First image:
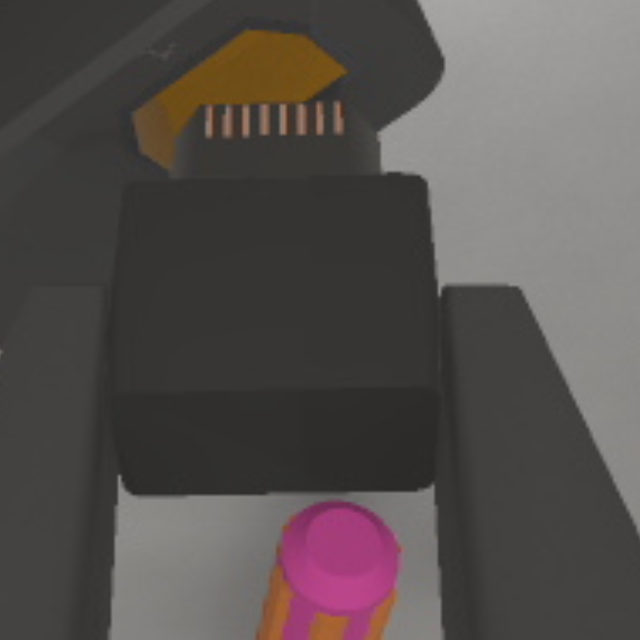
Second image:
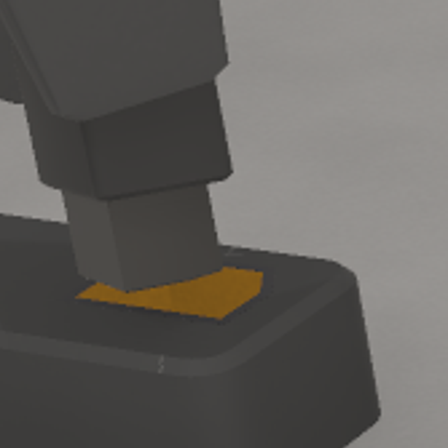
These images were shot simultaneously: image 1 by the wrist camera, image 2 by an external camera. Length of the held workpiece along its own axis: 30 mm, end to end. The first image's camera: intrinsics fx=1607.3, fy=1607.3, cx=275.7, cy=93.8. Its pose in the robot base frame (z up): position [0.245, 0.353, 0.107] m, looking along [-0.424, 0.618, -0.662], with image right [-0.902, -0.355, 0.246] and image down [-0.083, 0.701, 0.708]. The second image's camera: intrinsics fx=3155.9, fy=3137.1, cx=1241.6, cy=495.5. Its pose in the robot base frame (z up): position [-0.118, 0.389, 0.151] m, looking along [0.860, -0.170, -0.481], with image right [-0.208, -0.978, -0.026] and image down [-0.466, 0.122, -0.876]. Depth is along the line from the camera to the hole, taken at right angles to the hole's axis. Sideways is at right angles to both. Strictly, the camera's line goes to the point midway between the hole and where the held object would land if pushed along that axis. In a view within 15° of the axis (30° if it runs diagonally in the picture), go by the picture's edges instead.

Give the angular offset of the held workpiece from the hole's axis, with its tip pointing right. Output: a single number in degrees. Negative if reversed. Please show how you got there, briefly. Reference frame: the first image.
Tip at [276, 145]
20 mm back along its center line: [276, 334]
If it were straight, that would be at [340, 337]
The difference has a component of 60.2 px left
At about 13.21 px/mm, that's 60.2 / 13.21 = 4.6 mm
Its tail end leans asin(4.6 / 20) = 13° that way, so its tip points right
=> 13
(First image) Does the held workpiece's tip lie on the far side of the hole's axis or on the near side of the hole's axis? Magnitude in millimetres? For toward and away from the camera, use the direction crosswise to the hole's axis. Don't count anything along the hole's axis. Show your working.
The first image: tip at [276, 145], hole at [228, 100]
The second image: tip at [154, 275], hole at [180, 286]
Let g be the gap along the axis, d the offset away from the first image's camera, and s the offset to the right in the first image
s ≈ 2.6 mm
In the first image it looks 4.9 mm out along the axis: 0.75 g + 0.67 d - 0.01 s = 4.9
In the second image it looks 1.6 mm out along the axis: 0.92 g - 0.16 d - 0.36 s = 1.6
Solving: g = 3.4 mm, d = 3.6 mm
=> 3.6 mm to the far side
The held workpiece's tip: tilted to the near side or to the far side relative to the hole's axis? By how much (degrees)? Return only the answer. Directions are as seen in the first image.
7° to the far side
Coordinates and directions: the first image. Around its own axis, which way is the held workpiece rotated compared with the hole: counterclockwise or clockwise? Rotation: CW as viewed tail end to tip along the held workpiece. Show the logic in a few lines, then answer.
Across its tip, its midline runs from [173, 148] to [379, 143]
Matched to the hole, that would run from [195, 188] to [360, 100]
So it's rolled about 35° clockwise
=> clockwise
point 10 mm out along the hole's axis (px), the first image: [256, 189]
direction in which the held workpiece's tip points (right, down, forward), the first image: [0.00, -0.69, 0.73]
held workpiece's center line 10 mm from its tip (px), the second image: [134, 177]
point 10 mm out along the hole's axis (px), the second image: [161, 196]
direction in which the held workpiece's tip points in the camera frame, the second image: [0.11, 0.96, 0.25]
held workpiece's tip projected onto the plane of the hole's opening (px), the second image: [160, 304]
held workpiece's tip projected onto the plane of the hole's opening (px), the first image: [266, 117]
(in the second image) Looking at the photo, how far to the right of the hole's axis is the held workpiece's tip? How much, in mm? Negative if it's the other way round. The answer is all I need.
-2.2
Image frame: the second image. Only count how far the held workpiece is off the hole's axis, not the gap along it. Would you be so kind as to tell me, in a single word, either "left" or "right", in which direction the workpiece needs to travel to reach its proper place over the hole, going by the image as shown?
right
